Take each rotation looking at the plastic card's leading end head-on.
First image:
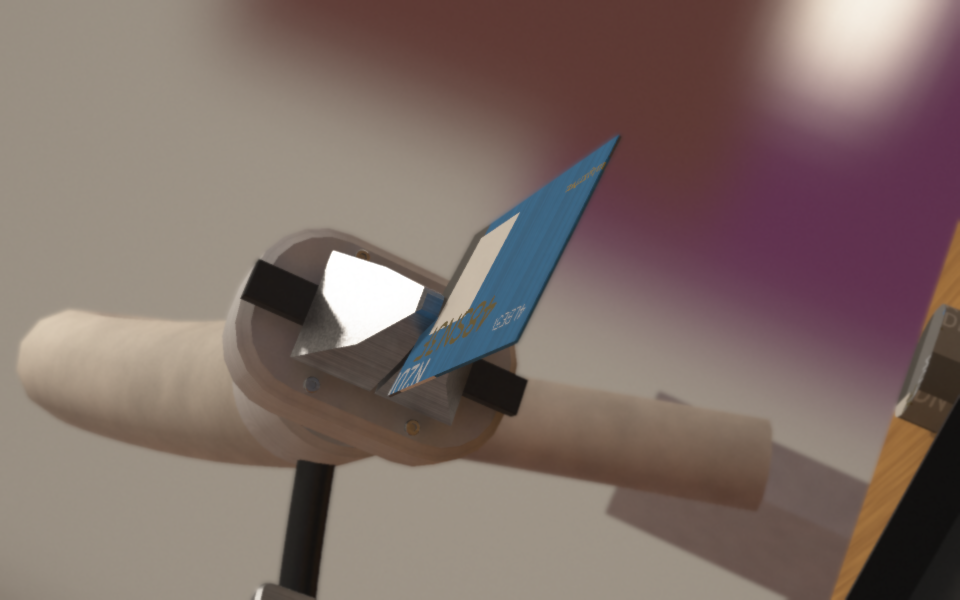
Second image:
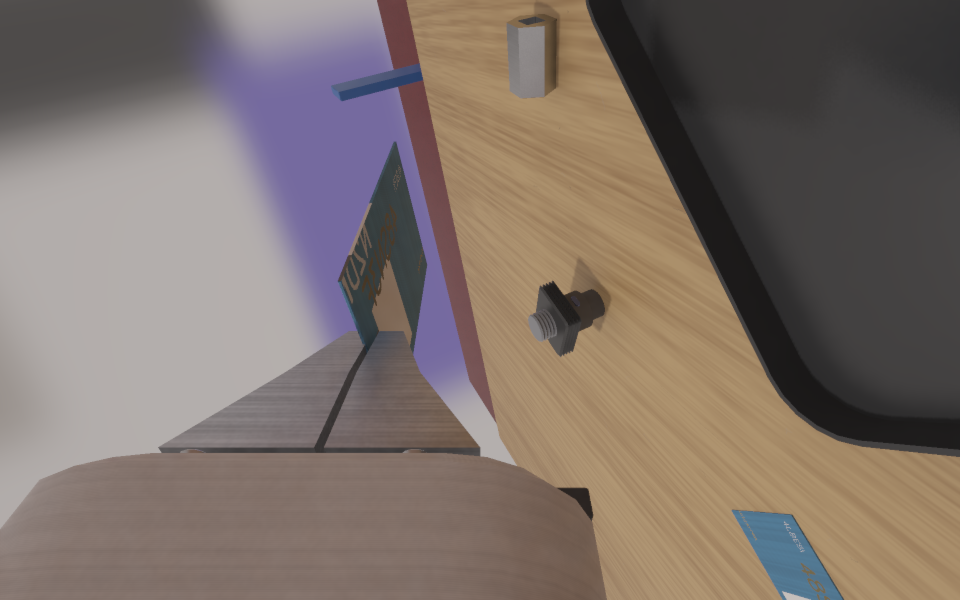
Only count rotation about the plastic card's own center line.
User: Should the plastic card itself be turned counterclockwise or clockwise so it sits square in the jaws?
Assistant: Counterclockwise
